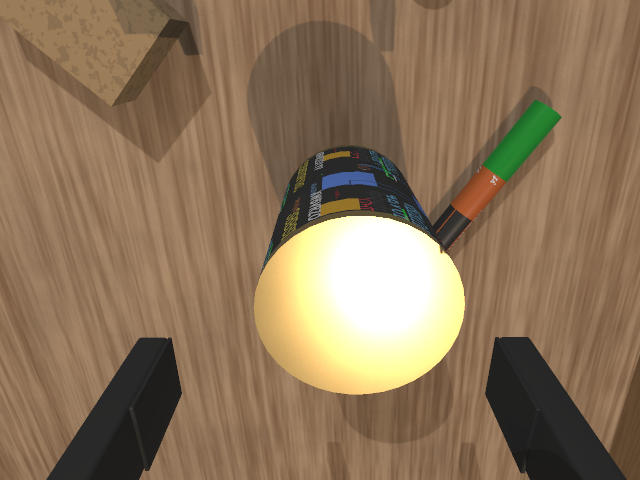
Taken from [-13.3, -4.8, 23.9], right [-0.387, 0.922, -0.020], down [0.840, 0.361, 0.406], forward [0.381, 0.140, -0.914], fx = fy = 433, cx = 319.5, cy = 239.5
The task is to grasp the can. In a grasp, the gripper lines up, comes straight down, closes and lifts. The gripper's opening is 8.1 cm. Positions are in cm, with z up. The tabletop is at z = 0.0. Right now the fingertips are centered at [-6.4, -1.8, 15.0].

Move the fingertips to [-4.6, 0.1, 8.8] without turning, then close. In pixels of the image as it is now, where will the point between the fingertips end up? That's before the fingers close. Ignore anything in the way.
[353, 312]

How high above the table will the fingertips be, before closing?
8.8 cm

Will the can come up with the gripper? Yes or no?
Yes
